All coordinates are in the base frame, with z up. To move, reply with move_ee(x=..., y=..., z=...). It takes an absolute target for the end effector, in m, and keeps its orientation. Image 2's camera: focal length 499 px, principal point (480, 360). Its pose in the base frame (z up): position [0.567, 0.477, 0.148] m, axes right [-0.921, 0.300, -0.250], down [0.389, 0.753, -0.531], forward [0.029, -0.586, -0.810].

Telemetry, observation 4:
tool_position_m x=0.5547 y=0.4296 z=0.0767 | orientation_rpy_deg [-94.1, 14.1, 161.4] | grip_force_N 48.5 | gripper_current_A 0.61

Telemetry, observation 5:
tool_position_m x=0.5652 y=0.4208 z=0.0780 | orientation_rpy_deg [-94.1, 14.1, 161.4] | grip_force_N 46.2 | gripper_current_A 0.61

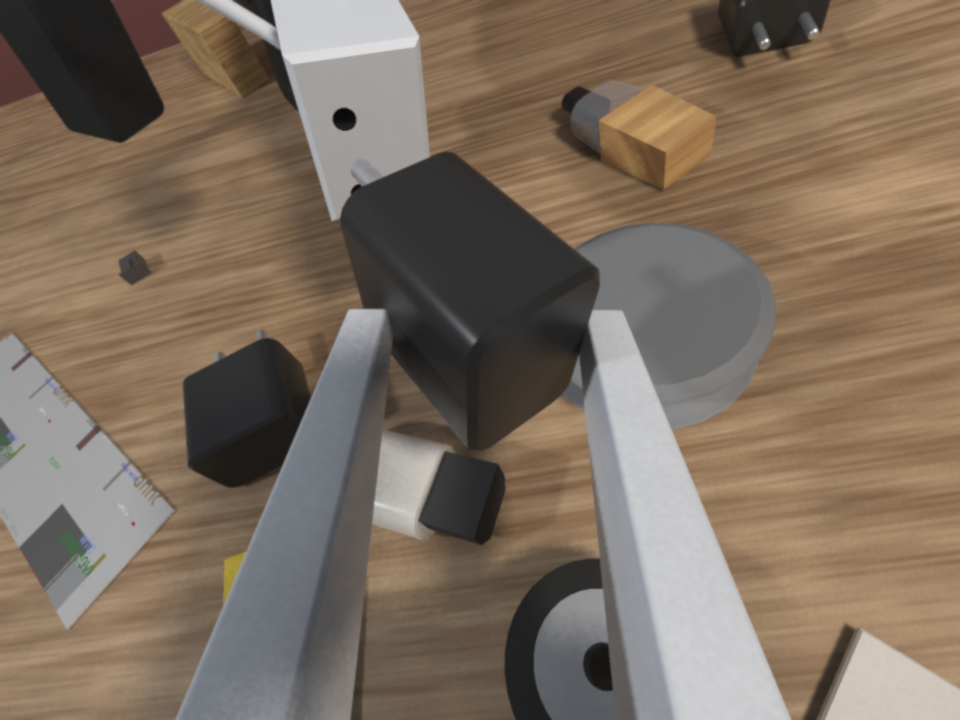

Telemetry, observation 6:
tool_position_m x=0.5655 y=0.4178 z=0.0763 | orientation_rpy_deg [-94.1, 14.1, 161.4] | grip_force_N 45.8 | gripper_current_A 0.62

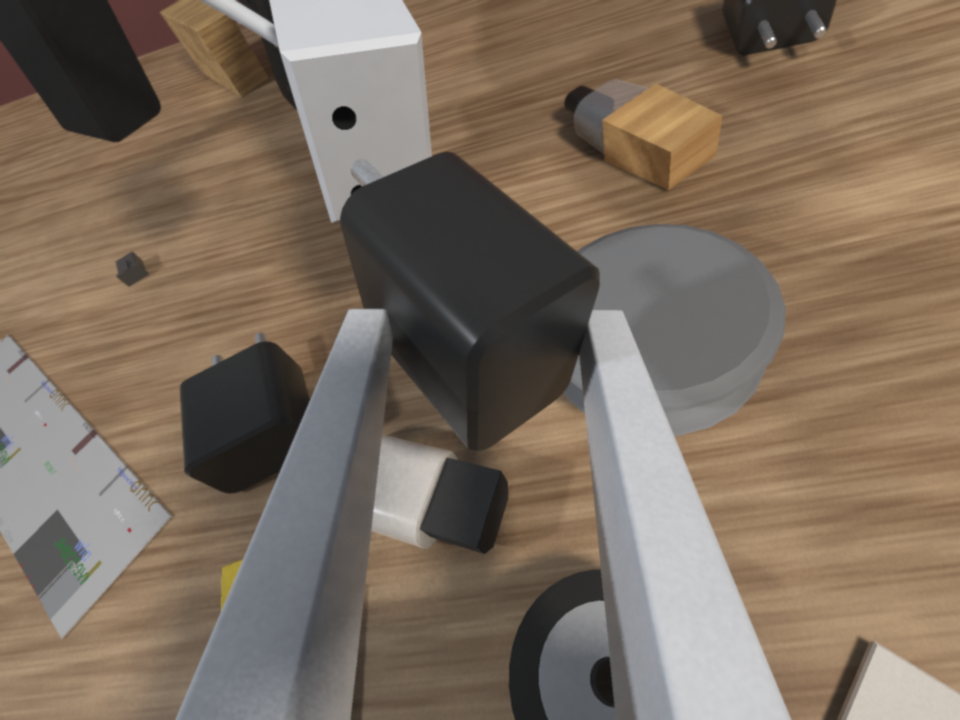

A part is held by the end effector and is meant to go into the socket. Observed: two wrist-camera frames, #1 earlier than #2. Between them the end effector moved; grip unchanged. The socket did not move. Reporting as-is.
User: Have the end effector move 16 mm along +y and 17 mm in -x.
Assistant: move_ee(x=0.5485, y=0.4338, z=0.0763)
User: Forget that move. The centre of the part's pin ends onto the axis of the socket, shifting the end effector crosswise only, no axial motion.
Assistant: move_ee(x=0.5649, y=0.4179, z=0.0785)
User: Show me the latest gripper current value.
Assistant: 0.62 A
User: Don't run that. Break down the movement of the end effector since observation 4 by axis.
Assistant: x=0.0108 y=-0.0118 z=-0.0004
